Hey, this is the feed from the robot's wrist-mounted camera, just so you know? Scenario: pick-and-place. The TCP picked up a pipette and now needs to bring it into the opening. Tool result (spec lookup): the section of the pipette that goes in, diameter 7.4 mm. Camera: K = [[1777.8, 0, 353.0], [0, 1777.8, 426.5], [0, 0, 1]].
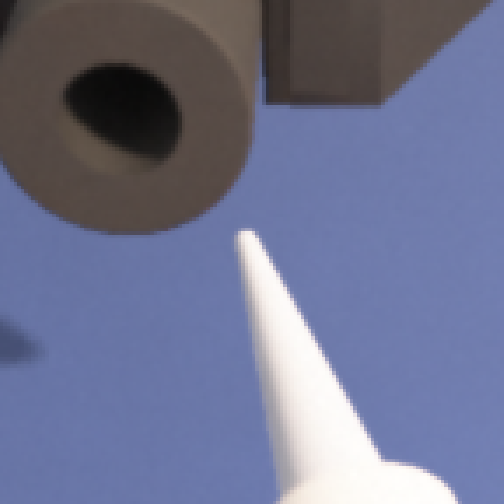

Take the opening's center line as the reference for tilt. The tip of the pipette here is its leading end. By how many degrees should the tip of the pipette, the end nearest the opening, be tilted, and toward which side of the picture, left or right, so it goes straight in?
15.1° to the right

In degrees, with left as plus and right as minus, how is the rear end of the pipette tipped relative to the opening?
-15.1°

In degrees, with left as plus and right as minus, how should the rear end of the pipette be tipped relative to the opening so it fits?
+15.1°

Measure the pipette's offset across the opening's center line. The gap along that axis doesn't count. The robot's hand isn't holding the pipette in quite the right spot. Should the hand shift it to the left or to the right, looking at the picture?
It should shift it to the left.

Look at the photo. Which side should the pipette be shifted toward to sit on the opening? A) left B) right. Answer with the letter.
A

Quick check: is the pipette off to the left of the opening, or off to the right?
It's off to the right.

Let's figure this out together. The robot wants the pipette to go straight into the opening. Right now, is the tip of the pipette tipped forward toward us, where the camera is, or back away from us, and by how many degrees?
Forward toward us, 4.1 degrees.

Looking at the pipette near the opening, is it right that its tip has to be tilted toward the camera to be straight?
No

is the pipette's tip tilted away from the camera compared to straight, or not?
no
